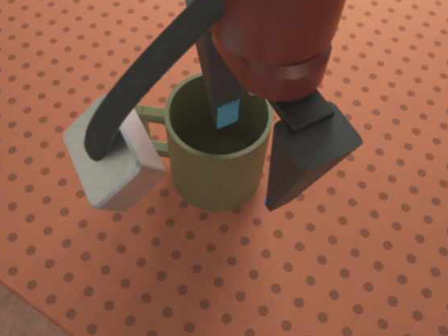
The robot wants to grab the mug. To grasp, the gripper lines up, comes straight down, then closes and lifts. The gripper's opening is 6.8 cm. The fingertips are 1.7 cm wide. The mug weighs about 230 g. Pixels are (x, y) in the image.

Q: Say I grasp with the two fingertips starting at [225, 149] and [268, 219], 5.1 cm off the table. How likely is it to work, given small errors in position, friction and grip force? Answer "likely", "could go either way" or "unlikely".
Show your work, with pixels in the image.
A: Way in: clear.
The fingers overlap it by 4.0 cm from their tips.
Width at the pads: 0.4 cm
Once gripped, the pads press on it about 10° from head-on.
Weight: about 230 g
Center of mass: [210, 147], 4.3 cm horizontally from the middle of where it's gripped
The pads can hold that.
Answer: likely
